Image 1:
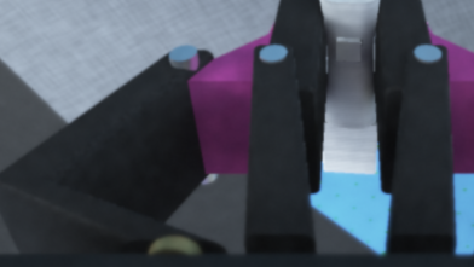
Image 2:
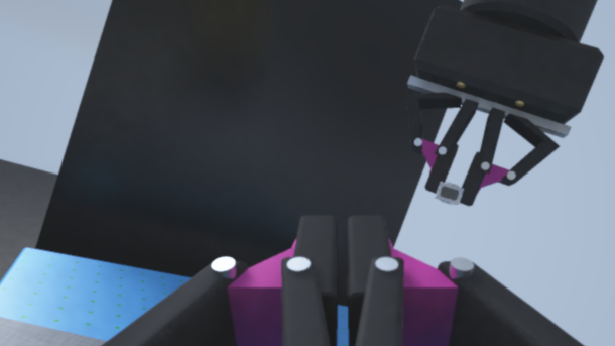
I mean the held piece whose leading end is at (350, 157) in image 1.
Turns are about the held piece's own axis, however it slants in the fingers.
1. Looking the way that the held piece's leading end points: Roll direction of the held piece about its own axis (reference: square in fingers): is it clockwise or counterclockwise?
Clockwise
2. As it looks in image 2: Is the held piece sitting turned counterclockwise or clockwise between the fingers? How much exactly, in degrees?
Counterclockwise, 4.0°
